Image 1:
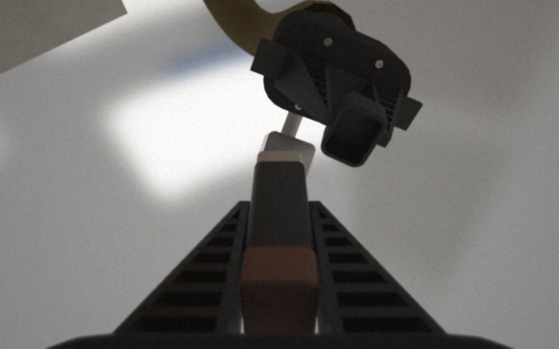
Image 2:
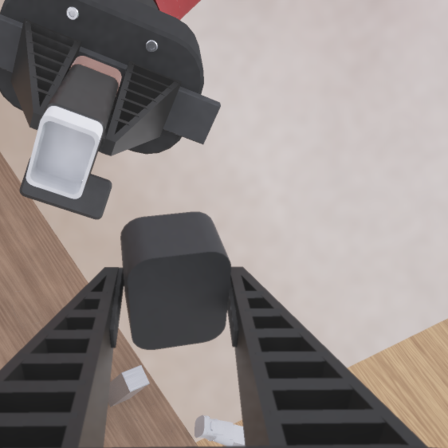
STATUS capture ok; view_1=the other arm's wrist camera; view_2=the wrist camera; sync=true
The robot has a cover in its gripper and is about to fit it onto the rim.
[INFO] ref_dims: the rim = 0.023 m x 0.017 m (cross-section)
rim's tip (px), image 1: [279, 176]
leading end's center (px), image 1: [352, 137]
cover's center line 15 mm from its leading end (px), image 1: [353, 124]
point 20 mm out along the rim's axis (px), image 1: [279, 151]
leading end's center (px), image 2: [167, 260]
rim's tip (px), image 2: [62, 159]
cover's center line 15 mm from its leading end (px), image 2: [179, 301]
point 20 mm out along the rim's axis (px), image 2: [47, 192]
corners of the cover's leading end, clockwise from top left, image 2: [118, 218], [215, 208], [209, 296], [125, 307]
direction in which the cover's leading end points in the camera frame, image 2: [-0.20, -0.60, 0.78]
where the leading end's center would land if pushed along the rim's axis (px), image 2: [168, 201]
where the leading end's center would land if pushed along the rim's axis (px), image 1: [365, 173]

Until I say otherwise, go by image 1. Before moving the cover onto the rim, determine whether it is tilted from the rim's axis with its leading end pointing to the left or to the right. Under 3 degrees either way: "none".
left

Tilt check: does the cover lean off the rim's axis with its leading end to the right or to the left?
left

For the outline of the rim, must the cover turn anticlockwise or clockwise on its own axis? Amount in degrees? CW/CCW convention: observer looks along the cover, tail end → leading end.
clockwise, 22 degrees

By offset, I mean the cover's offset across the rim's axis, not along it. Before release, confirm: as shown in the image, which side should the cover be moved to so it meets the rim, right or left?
Left

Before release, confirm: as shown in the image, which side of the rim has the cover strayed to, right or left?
Right

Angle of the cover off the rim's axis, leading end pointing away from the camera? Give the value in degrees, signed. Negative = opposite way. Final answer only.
-3

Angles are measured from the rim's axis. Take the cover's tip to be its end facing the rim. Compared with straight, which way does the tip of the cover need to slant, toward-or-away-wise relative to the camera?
Away from the camera

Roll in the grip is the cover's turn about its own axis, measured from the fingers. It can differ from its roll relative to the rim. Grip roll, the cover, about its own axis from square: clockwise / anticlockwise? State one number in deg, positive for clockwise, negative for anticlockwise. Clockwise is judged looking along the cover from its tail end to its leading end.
0

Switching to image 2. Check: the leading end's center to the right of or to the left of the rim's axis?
right

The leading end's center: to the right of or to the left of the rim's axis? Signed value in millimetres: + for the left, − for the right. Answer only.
-33.2
